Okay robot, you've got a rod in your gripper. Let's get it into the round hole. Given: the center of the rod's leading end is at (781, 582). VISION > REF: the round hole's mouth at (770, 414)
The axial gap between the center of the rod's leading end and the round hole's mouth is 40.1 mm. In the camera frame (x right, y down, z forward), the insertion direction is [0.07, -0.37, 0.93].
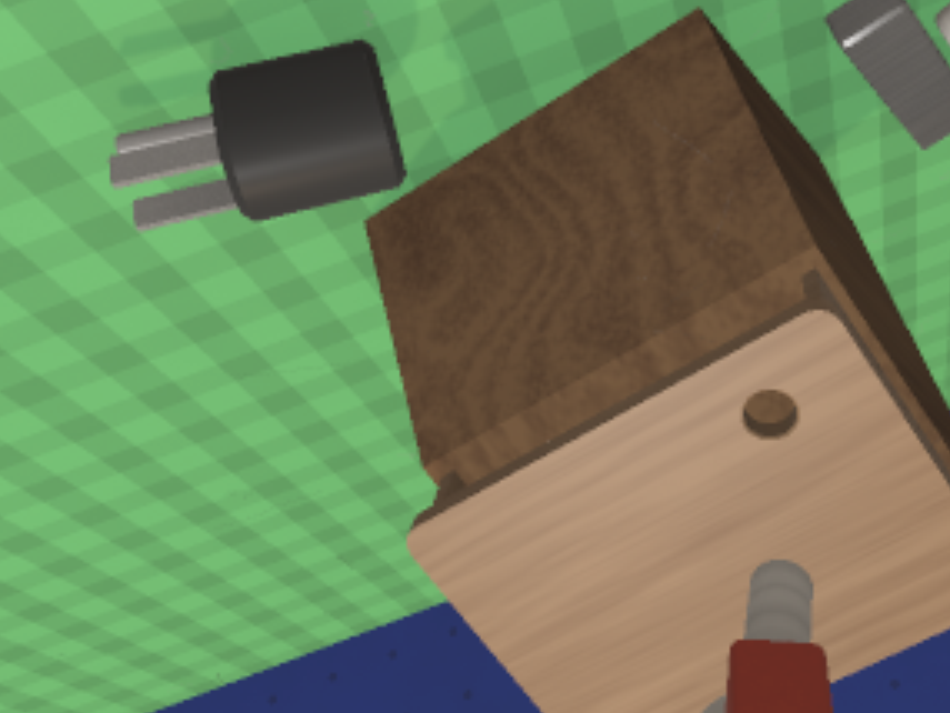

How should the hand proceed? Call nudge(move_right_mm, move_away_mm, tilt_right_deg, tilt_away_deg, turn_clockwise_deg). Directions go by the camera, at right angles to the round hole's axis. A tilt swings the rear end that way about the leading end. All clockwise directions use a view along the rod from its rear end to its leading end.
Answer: nudge(0.6, -2.9, 6, 0, 0)
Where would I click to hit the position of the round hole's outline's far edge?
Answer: (772, 438)
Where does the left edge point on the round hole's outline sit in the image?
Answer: (743, 416)
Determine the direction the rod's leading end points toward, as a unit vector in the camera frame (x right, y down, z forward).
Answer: [0.17, -0.37, 0.91]
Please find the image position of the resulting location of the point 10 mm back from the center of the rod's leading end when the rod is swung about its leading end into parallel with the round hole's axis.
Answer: (786, 630)
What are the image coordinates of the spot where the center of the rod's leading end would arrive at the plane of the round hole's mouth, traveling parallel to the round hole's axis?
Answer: (768, 430)
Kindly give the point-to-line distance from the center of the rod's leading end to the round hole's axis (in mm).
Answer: 3
